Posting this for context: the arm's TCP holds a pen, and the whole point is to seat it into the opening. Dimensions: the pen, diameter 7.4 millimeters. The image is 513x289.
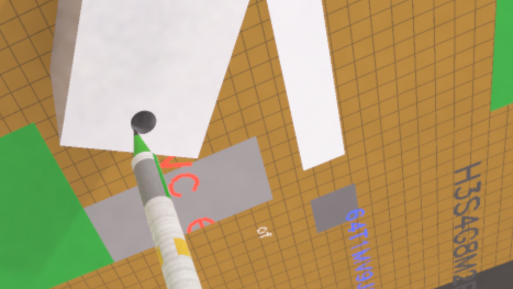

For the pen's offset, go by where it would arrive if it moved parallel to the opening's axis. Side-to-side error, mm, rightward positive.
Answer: -3.3 mm

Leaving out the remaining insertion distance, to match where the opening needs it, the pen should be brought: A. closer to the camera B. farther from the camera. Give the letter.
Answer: B

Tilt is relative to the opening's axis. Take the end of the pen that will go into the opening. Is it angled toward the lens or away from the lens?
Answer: Toward the lens
